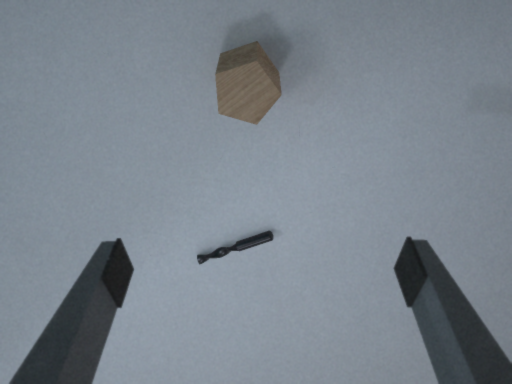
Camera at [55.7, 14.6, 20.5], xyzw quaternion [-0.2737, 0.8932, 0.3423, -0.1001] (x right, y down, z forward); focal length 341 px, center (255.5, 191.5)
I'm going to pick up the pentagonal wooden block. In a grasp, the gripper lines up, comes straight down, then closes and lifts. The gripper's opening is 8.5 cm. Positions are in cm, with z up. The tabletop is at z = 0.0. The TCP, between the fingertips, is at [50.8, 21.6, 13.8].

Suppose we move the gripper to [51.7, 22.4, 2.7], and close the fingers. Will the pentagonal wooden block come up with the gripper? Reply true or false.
true

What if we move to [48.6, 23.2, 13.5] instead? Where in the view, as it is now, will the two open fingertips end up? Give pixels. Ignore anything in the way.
[173, 292] and [404, 291]

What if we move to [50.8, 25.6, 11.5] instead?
[111, 258] and [308, 258]

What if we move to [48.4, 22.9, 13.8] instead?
[179, 295] and [416, 294]

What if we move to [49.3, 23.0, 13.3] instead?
[159, 278] and [393, 277]
